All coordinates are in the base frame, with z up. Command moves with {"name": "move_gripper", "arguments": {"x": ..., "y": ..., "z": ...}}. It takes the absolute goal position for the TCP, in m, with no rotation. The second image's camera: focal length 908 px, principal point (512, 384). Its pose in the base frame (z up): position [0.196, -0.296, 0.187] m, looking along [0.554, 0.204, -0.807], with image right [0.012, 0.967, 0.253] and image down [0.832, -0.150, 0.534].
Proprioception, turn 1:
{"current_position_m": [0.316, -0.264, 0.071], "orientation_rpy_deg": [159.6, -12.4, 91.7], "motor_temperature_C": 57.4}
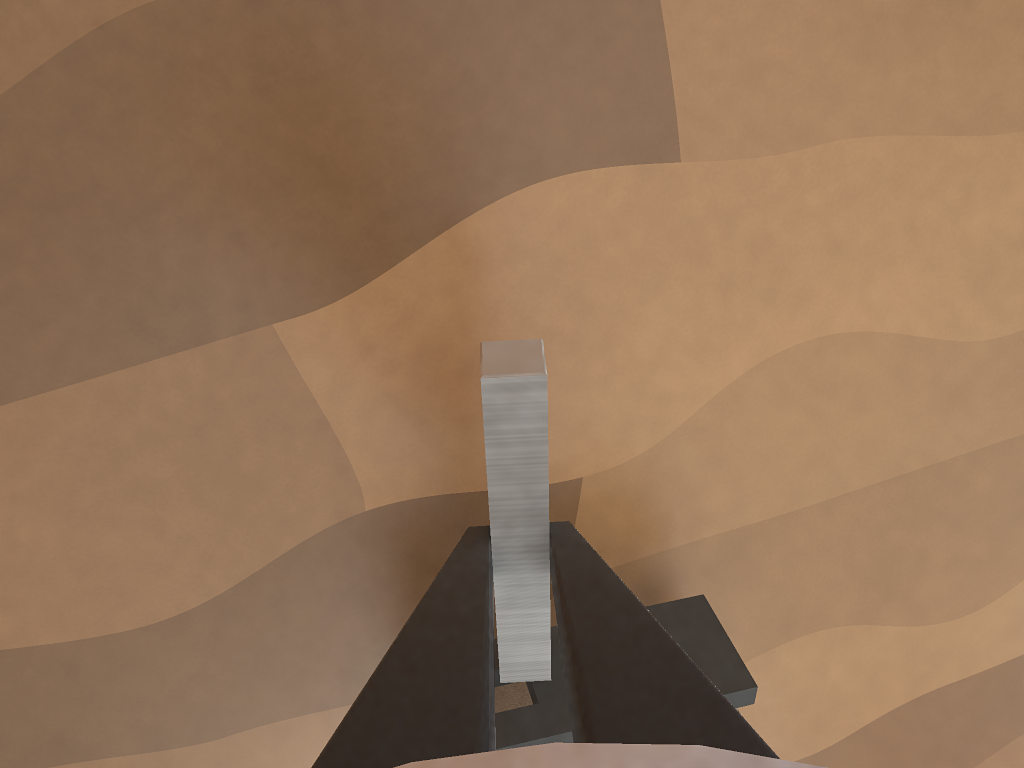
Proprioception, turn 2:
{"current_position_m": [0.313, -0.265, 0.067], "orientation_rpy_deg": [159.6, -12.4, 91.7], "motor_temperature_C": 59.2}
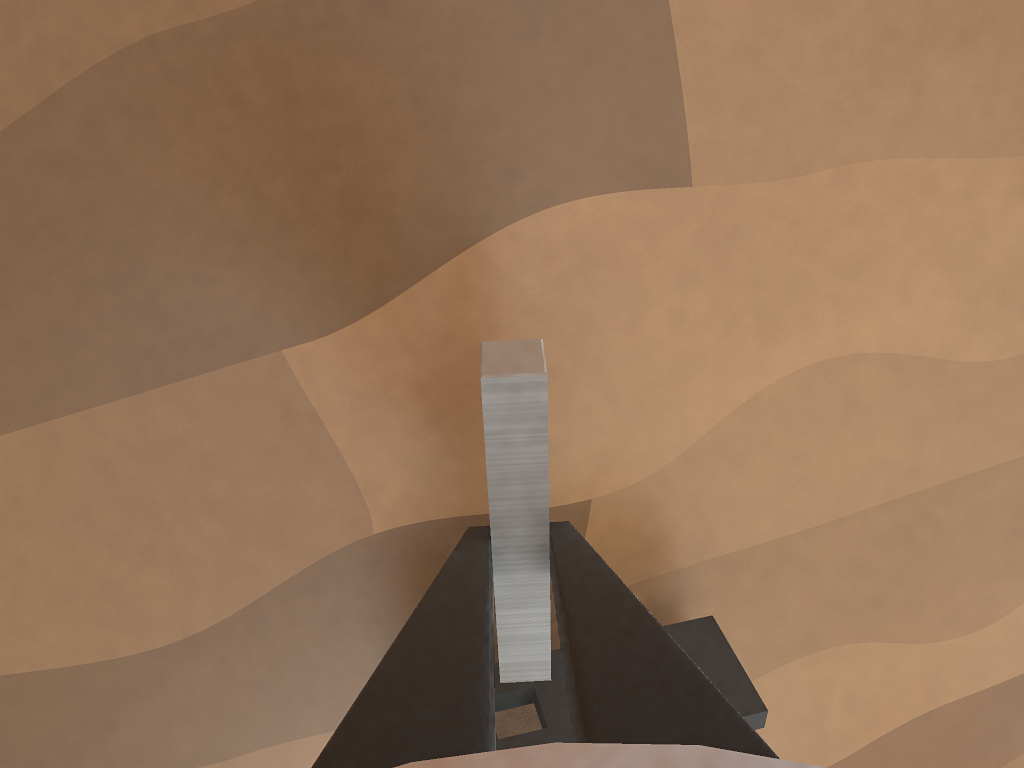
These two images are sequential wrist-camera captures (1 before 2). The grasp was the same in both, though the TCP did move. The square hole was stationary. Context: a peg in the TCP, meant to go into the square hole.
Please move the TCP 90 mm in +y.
{"name": "move_gripper", "arguments": {"x": 0.313, "y": -0.175, "z": 0.067}}
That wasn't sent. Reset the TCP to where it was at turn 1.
{"name": "move_gripper", "arguments": {"x": 0.316, "y": -0.264, "z": 0.071}}
